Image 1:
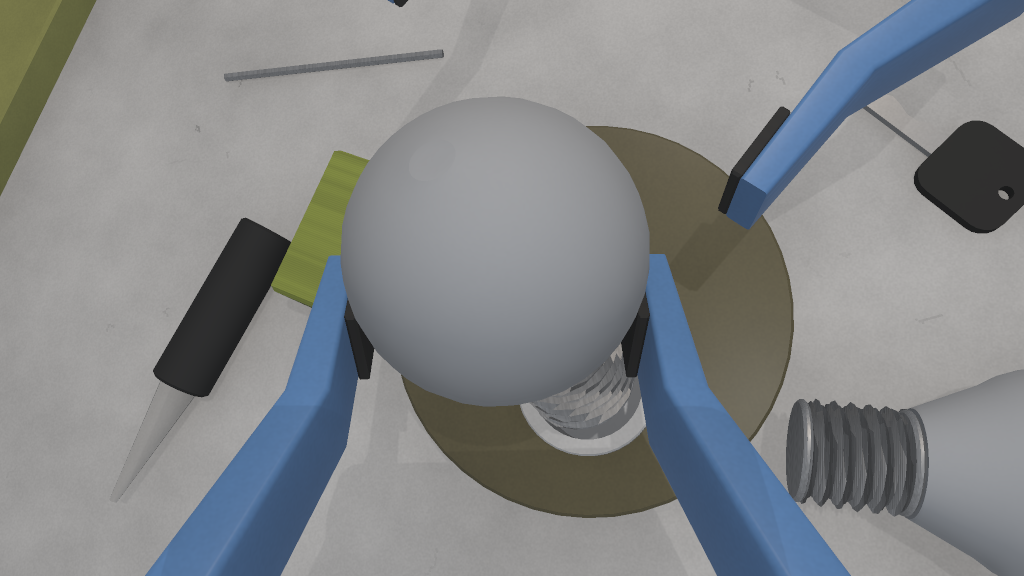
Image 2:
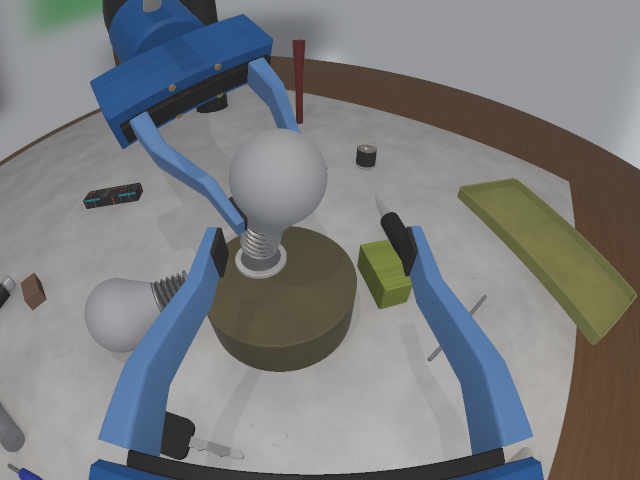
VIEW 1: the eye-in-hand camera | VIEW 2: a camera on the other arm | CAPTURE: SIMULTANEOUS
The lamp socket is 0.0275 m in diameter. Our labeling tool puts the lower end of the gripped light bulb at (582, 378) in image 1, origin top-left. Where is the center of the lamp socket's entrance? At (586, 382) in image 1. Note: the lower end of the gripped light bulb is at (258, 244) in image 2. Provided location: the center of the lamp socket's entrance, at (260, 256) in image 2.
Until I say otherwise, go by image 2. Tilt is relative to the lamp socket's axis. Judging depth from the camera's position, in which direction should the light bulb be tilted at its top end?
Away from the camera's position
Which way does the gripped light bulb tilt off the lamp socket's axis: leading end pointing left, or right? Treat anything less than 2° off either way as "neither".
left
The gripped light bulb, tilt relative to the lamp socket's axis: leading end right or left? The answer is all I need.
left
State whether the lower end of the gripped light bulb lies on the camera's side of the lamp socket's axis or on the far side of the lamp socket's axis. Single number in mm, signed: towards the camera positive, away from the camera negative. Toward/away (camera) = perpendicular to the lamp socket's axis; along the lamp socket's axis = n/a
-0.1
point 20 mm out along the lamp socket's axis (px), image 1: (578, 373)
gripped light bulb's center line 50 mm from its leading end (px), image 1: (510, 273)
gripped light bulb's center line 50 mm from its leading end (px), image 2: (275, 187)
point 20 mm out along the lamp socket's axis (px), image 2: (257, 233)
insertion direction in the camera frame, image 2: [-0.02, 0.74, 0.67]
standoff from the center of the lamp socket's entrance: 10.4 mm
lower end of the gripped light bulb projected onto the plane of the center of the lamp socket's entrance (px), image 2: (260, 256)
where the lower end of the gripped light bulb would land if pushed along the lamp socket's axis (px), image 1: (586, 383)
